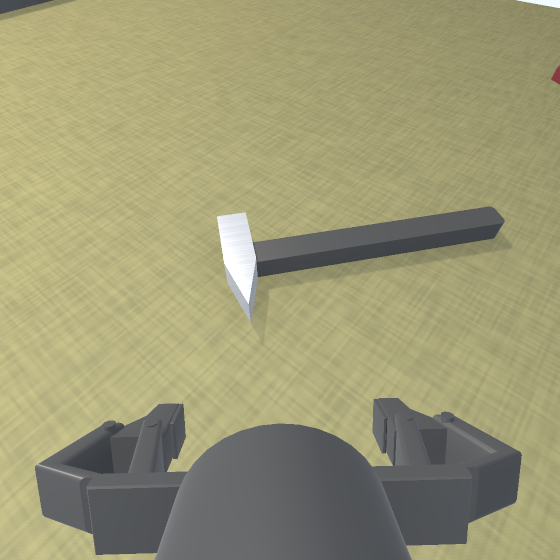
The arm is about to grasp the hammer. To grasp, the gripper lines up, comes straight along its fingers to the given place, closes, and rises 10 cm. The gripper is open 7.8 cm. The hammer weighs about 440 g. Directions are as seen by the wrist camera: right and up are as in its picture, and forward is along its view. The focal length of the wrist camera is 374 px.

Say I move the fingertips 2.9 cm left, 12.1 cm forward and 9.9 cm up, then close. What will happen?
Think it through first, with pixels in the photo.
Open fingertips: [187, 224] and [293, 222]
Their height above the table: 5.3 cm
Way in: clear.
Between the pads: nothing. They close 2.9 cm to the side of it.
Answer: The fingers miss it, and close on air.
